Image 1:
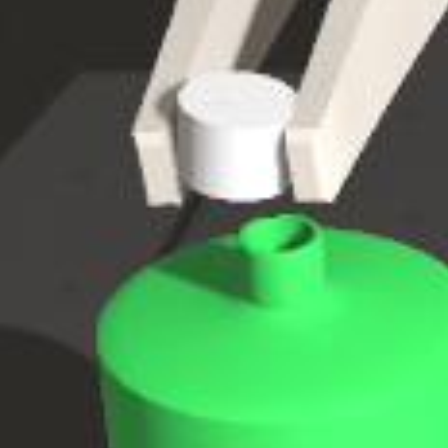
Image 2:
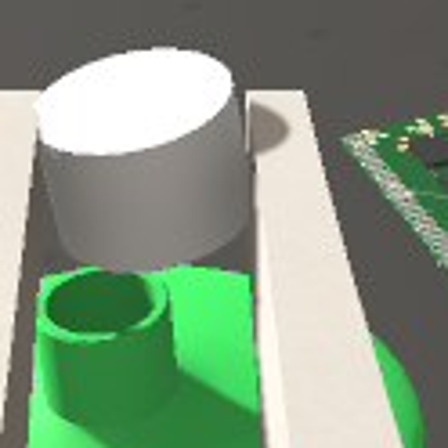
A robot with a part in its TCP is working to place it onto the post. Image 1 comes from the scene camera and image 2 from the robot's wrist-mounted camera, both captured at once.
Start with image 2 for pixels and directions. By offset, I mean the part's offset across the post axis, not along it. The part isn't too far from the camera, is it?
No, it isn't.
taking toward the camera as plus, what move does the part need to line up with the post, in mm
-2 mm
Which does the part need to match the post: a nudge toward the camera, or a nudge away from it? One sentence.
It needs a nudge away from the camera.
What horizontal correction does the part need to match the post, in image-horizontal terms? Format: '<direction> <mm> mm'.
left 6 mm
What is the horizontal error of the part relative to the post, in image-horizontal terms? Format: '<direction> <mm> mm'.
right 6 mm
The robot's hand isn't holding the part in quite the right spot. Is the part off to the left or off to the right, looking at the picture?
It's off to the right.
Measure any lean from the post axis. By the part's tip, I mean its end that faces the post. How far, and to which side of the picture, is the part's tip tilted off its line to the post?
6.1° to the right
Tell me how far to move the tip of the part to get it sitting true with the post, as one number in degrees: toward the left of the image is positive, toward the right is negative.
6.1°
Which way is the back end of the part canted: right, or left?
It's canted left.
